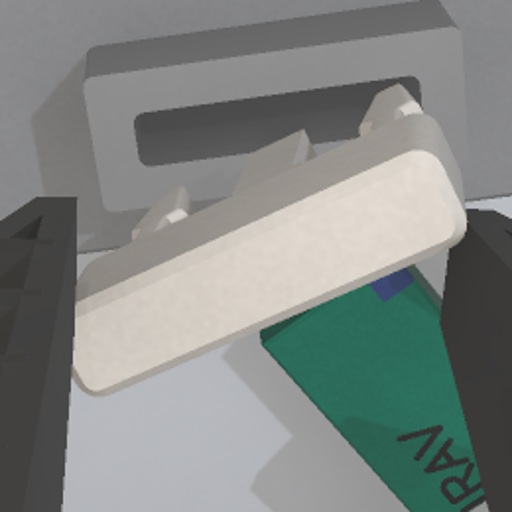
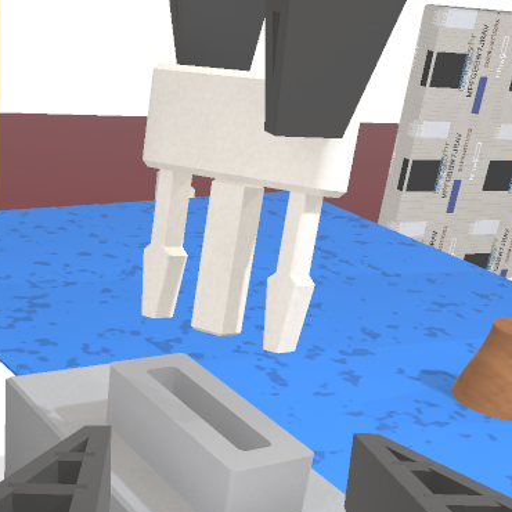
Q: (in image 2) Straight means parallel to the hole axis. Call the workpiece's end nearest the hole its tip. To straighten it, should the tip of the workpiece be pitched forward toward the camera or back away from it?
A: The tip should be pitched back away from the camera.
